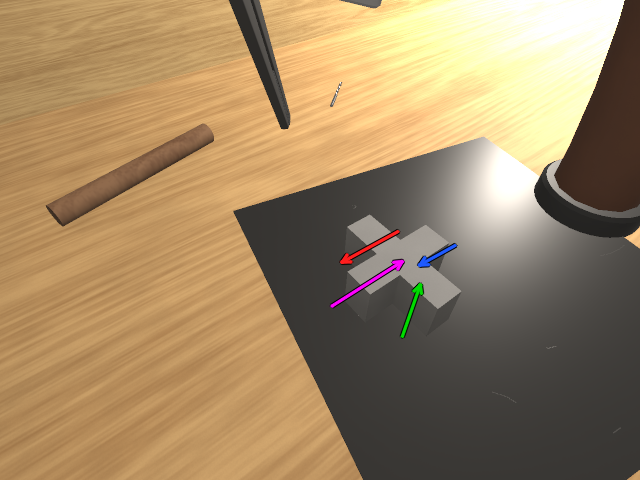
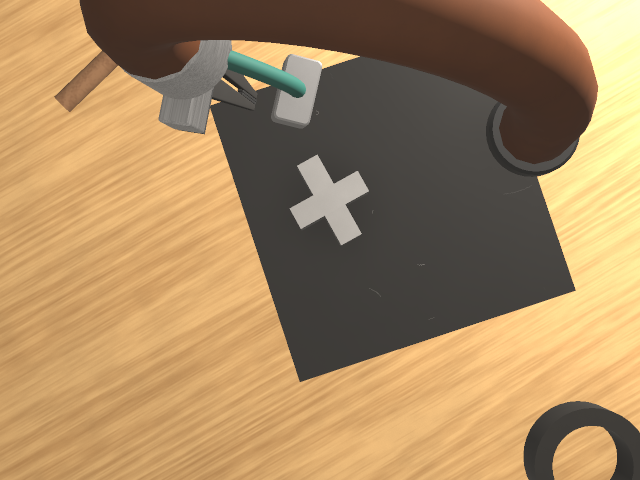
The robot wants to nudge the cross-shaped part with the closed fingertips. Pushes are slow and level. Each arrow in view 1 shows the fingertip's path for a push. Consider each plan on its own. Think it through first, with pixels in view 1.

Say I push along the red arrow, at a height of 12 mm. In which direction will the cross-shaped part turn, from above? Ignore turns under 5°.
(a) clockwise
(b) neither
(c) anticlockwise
Center of mass: (396, 271)
Path: (397, 231) to (342, 262)
Looking along the push, its line passes 33 mm right of the center of mass.
Pushing on the right turns it counterclockwise.
Answer: c

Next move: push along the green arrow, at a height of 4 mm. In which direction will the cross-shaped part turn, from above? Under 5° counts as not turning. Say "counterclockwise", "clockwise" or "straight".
Center of mass: (396, 271)
Path: (402, 336) to (420, 284)
Looking along the push, its line passes 18 mm right of the center of mass.
Pushing on the right turns it counterclockwise.
Answer: counterclockwise
